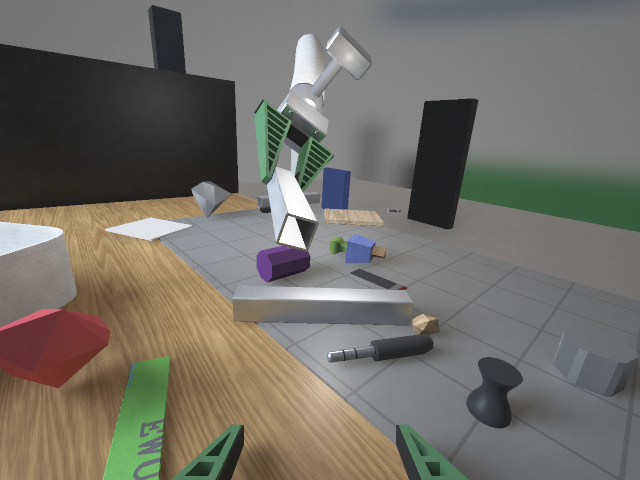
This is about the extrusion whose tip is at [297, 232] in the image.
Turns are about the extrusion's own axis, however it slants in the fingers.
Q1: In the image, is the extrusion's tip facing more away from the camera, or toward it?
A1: Toward
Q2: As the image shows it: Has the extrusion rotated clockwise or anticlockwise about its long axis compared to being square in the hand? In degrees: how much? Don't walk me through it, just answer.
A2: 16.0° anticlockwise
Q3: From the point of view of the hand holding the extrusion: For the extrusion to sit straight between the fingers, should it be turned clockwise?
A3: No
